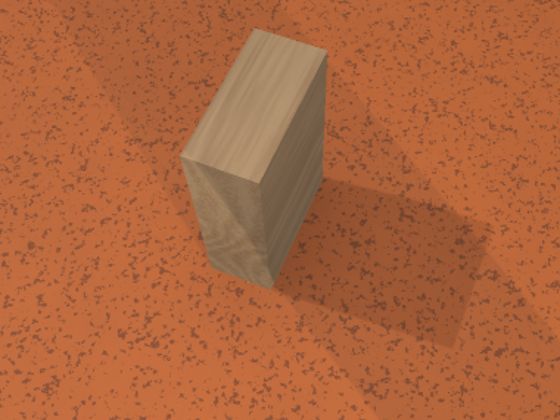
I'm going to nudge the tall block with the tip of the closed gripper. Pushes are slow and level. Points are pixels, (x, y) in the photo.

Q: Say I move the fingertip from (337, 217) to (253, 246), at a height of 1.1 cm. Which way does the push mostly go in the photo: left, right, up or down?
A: left

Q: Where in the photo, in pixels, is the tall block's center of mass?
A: (263, 170)

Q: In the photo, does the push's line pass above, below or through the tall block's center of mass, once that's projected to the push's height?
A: Below it

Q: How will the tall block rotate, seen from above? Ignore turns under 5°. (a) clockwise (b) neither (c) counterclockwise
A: a
